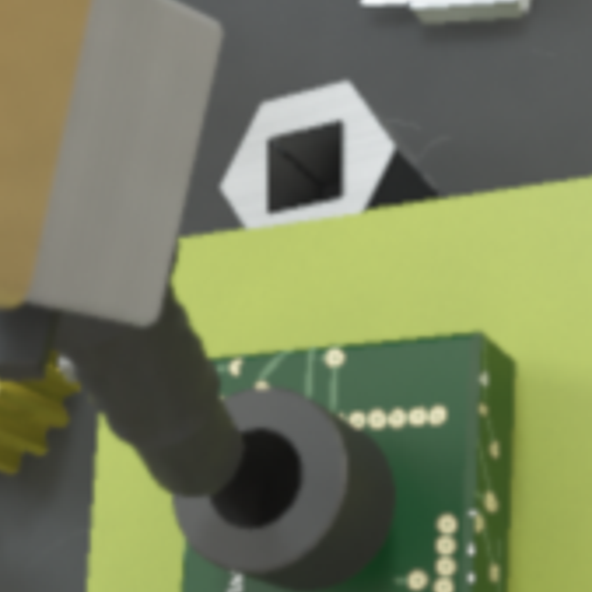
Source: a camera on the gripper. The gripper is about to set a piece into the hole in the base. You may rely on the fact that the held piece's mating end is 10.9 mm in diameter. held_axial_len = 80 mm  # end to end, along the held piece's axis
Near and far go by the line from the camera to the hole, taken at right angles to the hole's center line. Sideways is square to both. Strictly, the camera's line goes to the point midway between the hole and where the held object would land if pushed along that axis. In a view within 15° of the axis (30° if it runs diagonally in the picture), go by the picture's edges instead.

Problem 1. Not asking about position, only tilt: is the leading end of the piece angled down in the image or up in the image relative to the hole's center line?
Down

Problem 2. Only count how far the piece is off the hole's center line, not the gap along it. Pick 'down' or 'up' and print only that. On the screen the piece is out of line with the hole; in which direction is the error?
down

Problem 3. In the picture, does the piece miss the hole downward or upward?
It misses downward in the picture.

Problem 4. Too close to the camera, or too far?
Too far.
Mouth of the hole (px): (254, 478)
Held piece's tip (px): (201, 465)
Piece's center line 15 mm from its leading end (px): (159, 394)
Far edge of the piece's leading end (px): (172, 451)
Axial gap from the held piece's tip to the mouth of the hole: 9.6 mm
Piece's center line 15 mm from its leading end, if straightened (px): (136, 435)
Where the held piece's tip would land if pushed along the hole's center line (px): (238, 481)
